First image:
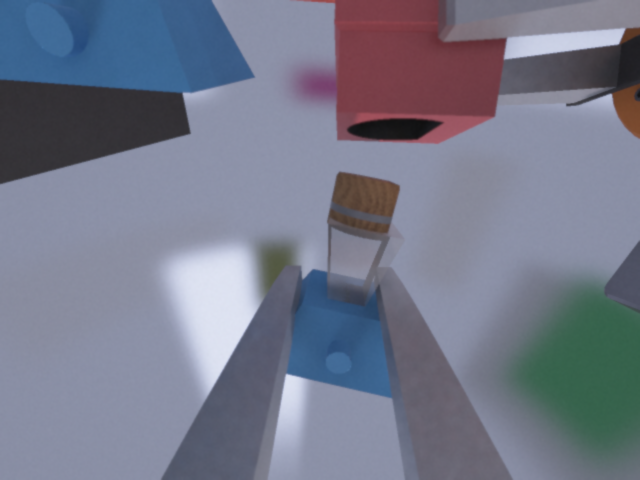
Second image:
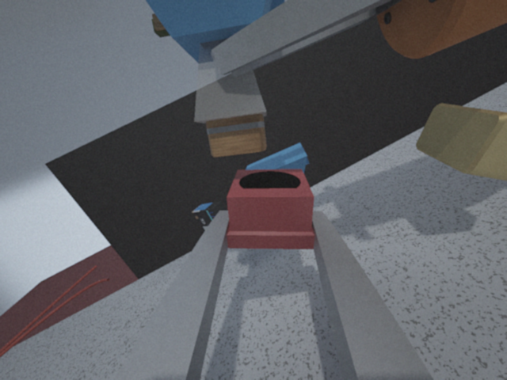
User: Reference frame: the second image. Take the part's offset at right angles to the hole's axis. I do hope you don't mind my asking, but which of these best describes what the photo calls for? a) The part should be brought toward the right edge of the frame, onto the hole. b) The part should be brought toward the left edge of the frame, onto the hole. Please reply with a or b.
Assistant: a
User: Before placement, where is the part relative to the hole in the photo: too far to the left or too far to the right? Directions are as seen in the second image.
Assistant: It's too far to the left.
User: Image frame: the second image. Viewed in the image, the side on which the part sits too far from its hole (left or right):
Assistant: Left
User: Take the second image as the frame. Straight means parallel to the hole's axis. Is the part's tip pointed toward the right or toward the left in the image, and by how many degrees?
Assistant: Toward the right, 5°
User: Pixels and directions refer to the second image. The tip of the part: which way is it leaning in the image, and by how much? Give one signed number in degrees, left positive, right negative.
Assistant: -5°
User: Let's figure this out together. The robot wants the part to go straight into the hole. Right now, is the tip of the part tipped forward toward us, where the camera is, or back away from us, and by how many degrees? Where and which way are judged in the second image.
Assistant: Forward toward us, 9 degrees.
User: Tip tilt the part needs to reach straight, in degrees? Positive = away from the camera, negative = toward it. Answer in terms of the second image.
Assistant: +9°
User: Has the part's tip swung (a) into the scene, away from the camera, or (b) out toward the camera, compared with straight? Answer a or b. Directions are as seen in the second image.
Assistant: b
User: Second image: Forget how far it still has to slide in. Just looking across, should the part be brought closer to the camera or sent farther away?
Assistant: closer
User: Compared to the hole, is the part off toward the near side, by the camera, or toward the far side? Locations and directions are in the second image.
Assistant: Toward the far side, 5.4 mm.
